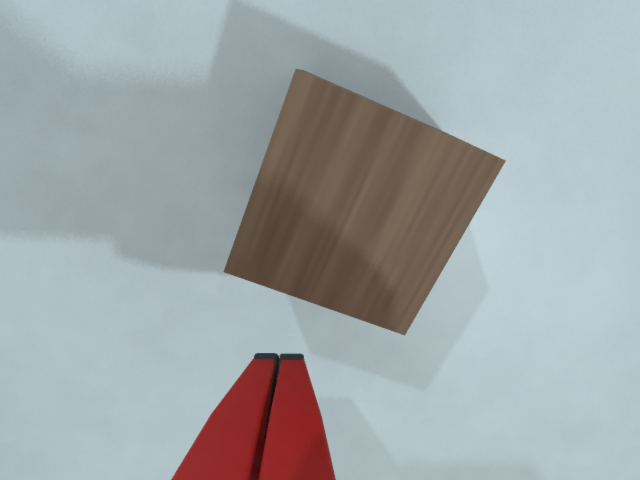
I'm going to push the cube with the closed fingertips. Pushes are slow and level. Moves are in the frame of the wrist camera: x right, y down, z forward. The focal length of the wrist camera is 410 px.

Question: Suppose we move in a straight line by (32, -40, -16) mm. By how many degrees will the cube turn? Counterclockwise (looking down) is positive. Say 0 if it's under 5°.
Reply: 31

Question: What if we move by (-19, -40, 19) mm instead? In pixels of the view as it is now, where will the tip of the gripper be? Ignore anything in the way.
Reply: (228, 236)

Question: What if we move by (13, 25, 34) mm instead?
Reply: (323, 407)

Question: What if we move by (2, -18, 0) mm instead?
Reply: (287, 312)

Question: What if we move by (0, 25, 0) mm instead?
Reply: (279, 453)
